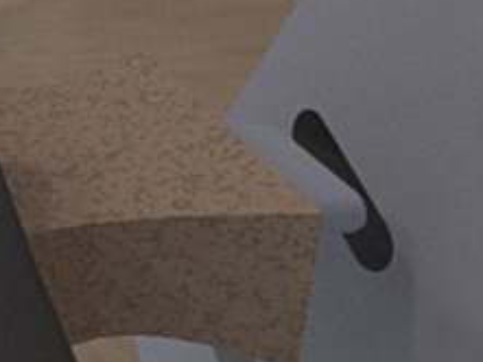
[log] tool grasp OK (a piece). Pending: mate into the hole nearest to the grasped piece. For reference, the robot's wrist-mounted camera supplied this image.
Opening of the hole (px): (337, 185)
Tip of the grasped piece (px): (311, 173)
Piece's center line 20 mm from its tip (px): (135, 189)
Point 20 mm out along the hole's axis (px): (169, 180)
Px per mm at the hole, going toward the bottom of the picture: 8.8
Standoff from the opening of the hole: 5 mm
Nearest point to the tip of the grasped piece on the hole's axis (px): (294, 183)
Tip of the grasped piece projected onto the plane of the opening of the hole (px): (357, 174)
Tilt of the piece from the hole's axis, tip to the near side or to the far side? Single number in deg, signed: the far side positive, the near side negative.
-3
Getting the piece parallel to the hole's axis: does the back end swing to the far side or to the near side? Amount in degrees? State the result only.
3° to the near side
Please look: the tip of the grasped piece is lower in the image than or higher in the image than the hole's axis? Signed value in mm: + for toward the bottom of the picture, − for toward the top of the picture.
-1
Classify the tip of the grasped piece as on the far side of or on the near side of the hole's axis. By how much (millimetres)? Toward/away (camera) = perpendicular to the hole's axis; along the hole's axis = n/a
3 mm to the near side
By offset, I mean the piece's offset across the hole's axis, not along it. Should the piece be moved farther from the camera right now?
Yes
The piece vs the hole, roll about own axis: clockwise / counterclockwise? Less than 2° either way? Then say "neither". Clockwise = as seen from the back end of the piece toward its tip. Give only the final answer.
Counterclockwise
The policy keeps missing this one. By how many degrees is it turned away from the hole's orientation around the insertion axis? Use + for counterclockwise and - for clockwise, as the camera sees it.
23°
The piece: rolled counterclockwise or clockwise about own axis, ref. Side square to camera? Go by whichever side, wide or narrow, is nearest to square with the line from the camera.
Clockwise
